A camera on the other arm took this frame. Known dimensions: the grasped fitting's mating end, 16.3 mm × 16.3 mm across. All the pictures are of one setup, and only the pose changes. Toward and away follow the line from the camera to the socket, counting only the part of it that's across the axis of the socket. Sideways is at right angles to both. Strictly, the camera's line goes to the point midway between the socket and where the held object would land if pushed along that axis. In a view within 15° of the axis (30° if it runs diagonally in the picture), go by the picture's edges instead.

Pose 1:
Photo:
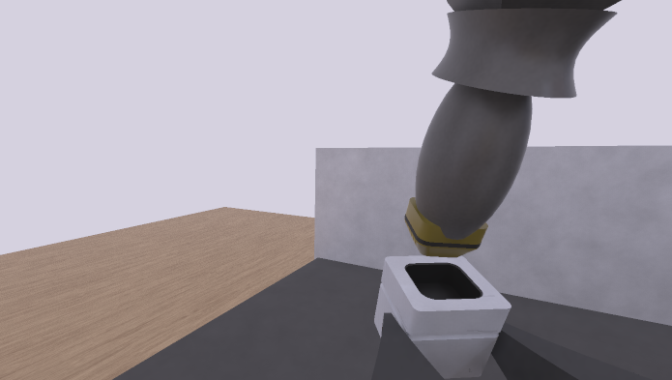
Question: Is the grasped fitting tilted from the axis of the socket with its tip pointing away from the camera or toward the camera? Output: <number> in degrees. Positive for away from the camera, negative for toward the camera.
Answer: 3
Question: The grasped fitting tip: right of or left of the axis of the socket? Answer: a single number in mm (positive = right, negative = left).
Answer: -4.2
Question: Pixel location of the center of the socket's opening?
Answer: [441, 279]
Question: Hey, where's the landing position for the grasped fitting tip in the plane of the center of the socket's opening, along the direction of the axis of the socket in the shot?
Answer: [425, 280]
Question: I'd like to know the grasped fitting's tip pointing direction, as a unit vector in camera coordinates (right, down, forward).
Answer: [-0.05, 0.84, 0.55]

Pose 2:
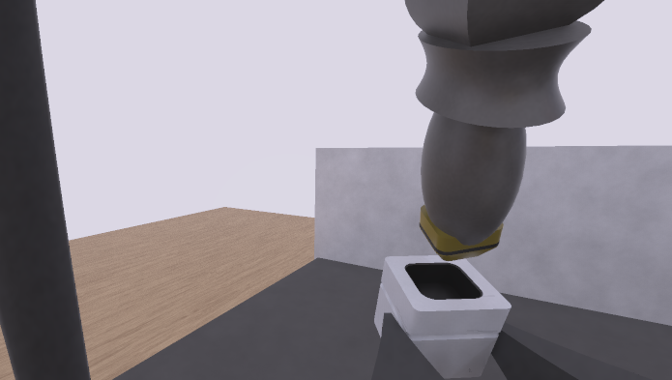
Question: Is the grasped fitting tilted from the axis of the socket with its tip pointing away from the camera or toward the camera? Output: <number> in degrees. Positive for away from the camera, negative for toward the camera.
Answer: 14
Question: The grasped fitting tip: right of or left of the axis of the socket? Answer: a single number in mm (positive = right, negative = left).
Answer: 0.8
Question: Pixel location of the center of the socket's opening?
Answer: [441, 279]
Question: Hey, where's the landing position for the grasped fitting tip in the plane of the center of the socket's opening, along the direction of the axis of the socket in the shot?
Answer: [445, 277]
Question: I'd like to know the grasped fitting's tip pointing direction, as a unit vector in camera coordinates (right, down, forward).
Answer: [0.19, 0.77, 0.61]

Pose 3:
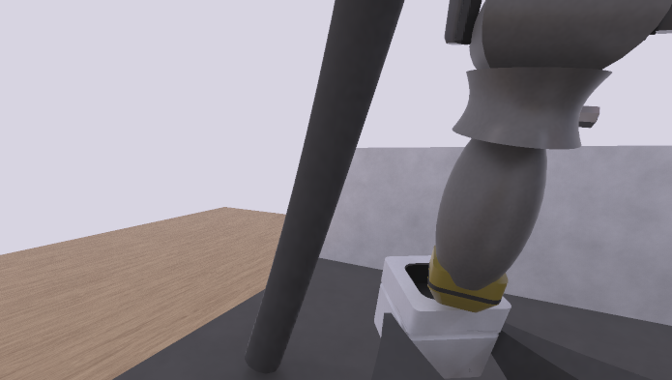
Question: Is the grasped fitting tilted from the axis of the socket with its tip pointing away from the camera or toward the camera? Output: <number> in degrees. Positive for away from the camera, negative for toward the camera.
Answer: -4
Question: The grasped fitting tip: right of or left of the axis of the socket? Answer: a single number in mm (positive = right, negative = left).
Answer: 4.9
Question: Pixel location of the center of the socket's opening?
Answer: [441, 279]
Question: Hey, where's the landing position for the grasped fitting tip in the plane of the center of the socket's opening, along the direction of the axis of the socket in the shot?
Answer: [454, 302]
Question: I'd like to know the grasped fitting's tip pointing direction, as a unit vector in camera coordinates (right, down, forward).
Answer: [-0.04, 0.90, 0.43]

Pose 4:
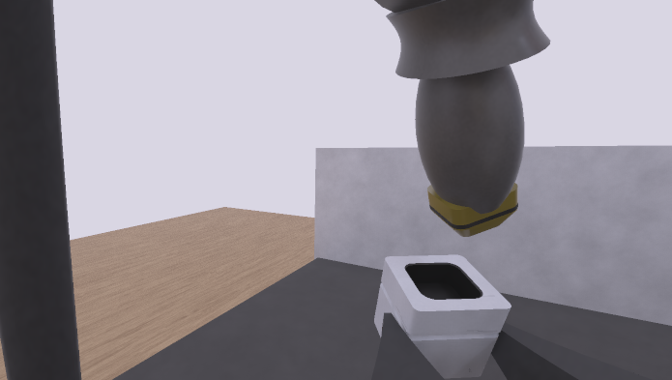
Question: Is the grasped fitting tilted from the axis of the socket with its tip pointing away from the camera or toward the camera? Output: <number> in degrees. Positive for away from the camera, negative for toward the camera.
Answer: 14
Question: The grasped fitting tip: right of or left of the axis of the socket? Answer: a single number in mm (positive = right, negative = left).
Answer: 3.1
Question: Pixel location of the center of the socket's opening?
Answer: [441, 279]
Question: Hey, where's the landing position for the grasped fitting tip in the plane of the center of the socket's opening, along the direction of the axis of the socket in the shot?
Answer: [453, 279]
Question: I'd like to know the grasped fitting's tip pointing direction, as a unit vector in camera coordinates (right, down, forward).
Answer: [0.35, 0.79, 0.50]

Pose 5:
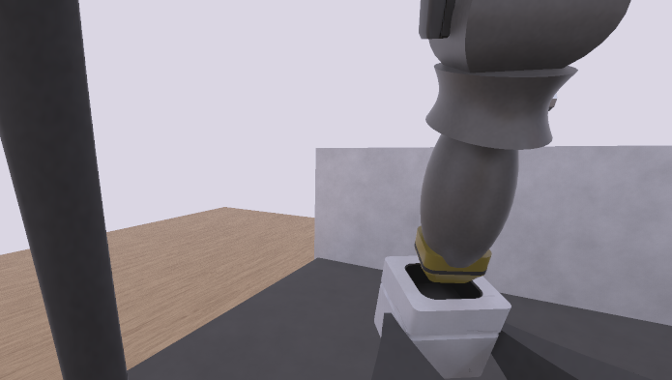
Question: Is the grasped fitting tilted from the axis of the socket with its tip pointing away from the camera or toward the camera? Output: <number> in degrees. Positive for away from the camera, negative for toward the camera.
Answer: 5
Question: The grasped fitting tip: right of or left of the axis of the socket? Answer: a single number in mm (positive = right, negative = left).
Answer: 0.1
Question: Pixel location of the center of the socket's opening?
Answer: [441, 279]
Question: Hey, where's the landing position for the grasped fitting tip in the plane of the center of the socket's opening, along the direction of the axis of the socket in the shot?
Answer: [441, 279]
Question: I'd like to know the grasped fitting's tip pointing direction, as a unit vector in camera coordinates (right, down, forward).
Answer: [0.06, 0.85, 0.53]

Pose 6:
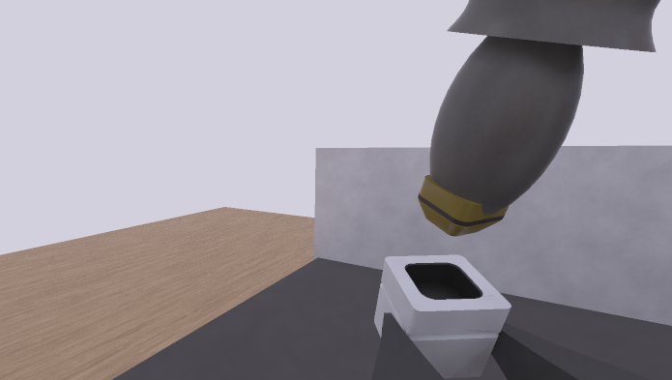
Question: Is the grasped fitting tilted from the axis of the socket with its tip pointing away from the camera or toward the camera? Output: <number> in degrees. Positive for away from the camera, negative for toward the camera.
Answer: 3
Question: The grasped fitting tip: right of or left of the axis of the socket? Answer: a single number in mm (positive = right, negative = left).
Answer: -1.4
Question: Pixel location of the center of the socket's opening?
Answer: [441, 279]
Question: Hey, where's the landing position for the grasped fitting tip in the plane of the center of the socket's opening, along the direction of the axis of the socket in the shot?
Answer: [435, 282]
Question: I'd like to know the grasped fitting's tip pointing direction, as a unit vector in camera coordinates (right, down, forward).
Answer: [-0.08, 0.82, 0.57]

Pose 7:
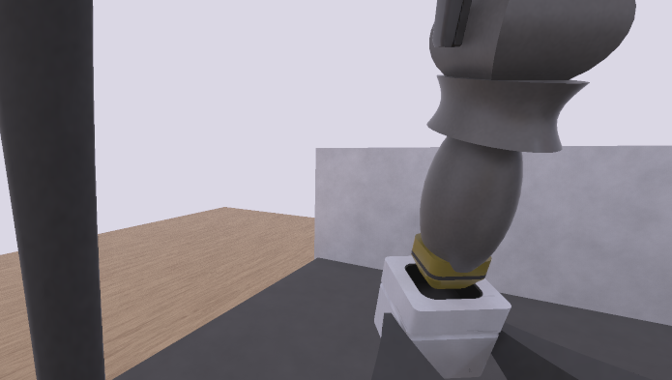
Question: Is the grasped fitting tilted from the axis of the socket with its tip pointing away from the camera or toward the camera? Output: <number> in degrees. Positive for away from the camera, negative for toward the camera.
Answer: 0
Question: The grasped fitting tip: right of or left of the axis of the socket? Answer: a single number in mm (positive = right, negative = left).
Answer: 0.0
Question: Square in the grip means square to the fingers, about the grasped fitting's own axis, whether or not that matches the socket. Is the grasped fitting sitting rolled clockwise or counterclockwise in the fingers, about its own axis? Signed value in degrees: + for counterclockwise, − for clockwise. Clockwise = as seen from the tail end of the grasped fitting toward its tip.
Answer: 0
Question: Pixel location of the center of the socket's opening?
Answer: [441, 279]
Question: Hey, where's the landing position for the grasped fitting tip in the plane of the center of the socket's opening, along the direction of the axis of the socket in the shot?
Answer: [441, 279]
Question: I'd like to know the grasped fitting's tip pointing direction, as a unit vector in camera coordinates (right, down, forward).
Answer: [-0.01, 0.88, 0.48]

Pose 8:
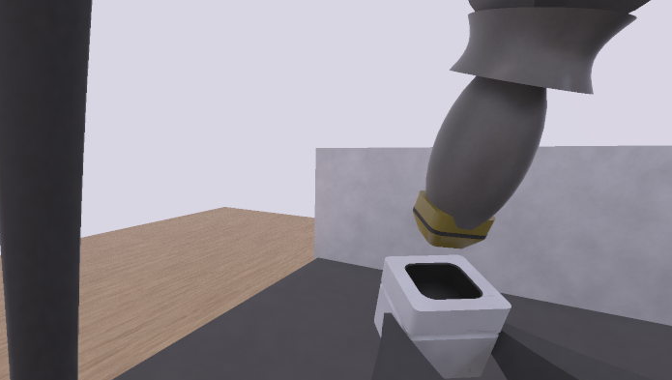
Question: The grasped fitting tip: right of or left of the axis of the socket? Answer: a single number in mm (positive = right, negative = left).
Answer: -3.2
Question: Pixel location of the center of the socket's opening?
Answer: [441, 279]
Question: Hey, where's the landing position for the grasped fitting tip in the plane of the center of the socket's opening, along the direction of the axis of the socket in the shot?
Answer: [431, 271]
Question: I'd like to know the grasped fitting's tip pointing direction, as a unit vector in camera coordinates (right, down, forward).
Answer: [-0.12, 0.84, 0.52]
